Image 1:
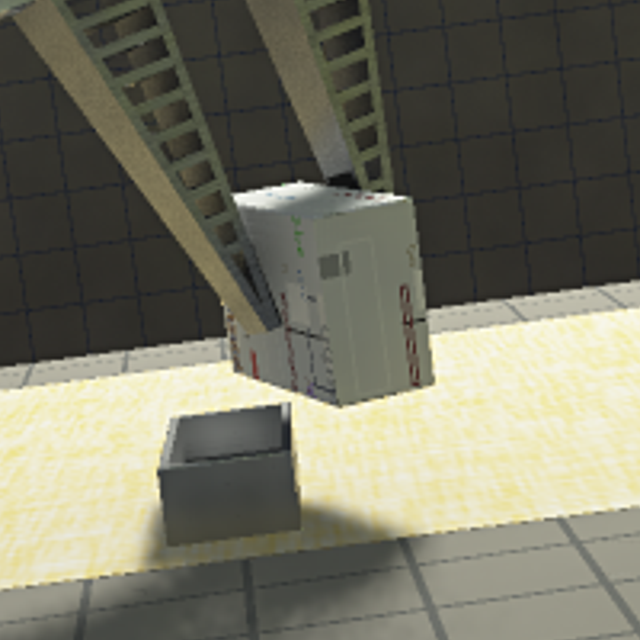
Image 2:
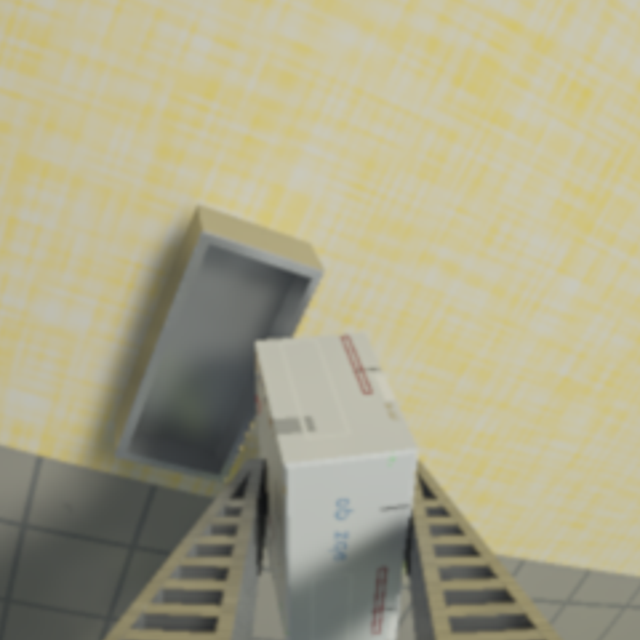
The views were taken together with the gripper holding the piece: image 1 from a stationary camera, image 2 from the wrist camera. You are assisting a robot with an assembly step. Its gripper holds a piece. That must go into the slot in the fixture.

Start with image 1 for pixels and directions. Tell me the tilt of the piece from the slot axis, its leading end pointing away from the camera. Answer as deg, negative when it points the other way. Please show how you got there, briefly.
If it were straight, the piece would be seen about 80° from end-on
It's seen about 78° from end-on
Its tail end leans 80 - 78 = 2° closer to the camera, so its leading end points farther from the camera
So: 2
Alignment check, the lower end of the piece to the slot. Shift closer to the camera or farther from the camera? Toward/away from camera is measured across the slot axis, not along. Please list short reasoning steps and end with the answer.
Image 1: leading end at (330,379), slot at (227,433)
Image 2: leading end at (309,439), slot at (214,369)
Let g be the gap along the axis, d the offset away from image 1's camera, and s the offset to the right in image 1
s ≈ 25.0 mm
In image 1 it looks 8.8 mm out along the axis: 0.98 g + 0.18 d = 8.8
In image 2 it looks 20.2 mm out along the axis: 0.52 g - 0.75 d + 0.41 s = 20.2
Solving: g = 10.1 mm, d = -6.2 mm
So: farther
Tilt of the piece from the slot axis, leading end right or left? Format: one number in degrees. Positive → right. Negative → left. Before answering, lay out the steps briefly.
Leading end at (330,379)
30 mm back along its center line: (313,250)
If it were straight, that would be at (313,249)
The difference has a component of 0.5 px left
At about 4.43 px/mm, that's 0.5 / 4.43 = 0.1 mm
Its tail end leans asin(0.1 / 30) = 0° that way
So: 0
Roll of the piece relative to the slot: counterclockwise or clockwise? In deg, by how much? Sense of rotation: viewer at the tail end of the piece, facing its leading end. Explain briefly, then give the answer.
Across its leading end, its midline runs from (285,390) to (374,369)
Matched to the slot, that would run from (280,386) to (380,373)
So it's rolled about 24° counterclockwise
So: counterclockwise, 24°
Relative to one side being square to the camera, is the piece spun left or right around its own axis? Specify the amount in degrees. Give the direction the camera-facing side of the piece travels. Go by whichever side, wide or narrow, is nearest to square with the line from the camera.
right, 24°
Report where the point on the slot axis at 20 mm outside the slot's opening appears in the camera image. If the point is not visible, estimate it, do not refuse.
(215,347)
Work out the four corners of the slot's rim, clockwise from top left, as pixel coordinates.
(179,417), (280,404), (280,450), (167,465)
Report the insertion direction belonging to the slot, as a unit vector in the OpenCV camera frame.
[0.13, 0.98, 0.15]
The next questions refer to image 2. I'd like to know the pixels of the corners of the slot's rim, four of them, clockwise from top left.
(208,243), (312,277), (219,475), (125,452)
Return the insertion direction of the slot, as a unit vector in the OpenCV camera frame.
[-0.22, -0.47, 0.85]
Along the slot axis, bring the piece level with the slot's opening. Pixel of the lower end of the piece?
(301,415)
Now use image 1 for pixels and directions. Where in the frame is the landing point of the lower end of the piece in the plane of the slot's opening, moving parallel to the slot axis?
(335,423)
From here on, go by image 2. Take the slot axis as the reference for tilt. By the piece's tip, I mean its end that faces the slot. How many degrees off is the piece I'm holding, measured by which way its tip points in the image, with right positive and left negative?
2°
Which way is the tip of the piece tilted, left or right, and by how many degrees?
Right, 2 degrees
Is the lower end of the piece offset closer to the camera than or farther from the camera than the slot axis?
farther
